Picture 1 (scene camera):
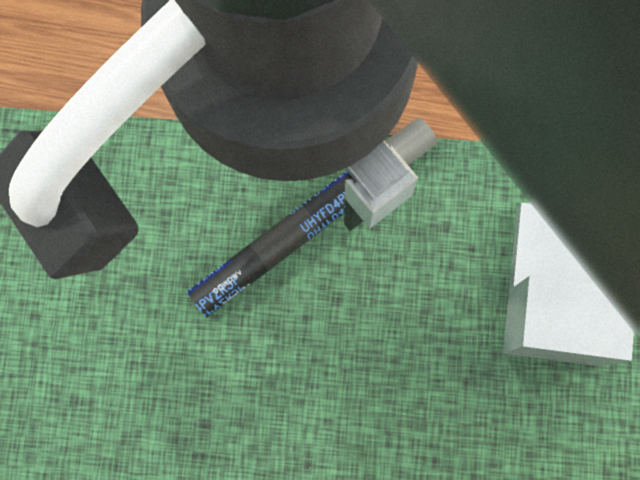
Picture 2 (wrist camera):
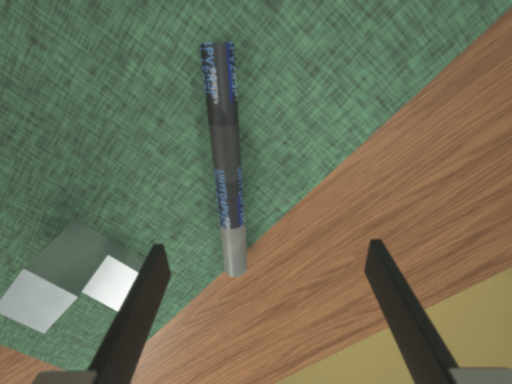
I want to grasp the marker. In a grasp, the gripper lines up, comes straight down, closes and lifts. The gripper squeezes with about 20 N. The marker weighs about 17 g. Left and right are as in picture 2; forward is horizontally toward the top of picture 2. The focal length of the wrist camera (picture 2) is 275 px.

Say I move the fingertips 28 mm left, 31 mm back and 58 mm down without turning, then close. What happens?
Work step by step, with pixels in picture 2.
Open fingertips: [158, 234] and [284, 231]
Their height above the table: 6 mm
Way in: clear.
The fingers overlap it by 10 mm from their tips.
Width at the pads: 17 mm
Once gripped, the pads press on it head-on.
Weight: about 17 g
Center of mass: [228, 179], 40 mm horizontally from the middle of where it's gripped
The pads can hold that.
Answer: It's held firmly, and lifts cleanly.

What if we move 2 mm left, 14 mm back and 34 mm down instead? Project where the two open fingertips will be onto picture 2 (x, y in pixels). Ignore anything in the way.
[186, 237] and [337, 233]

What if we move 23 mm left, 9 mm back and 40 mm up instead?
[62, 371] and [330, 369]

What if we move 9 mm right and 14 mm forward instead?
[186, 233] and [397, 228]

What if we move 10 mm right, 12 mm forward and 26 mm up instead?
[169, 289] and [434, 284]
